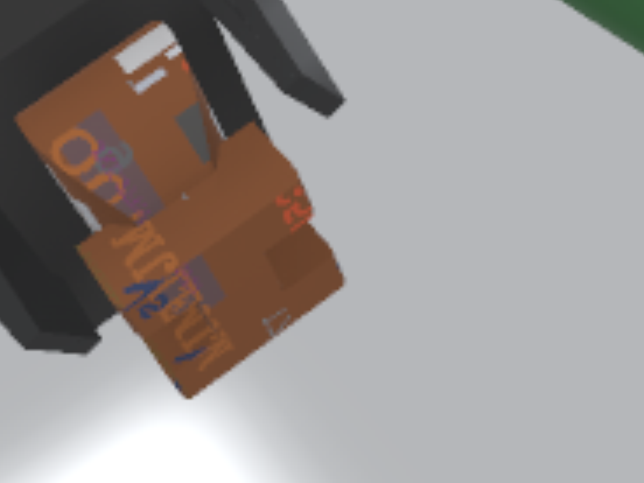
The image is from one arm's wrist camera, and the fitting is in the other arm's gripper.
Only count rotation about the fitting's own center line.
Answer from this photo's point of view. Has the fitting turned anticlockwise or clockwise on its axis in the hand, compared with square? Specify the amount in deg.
20° clockwise
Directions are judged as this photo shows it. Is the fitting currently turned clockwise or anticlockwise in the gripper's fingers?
clockwise
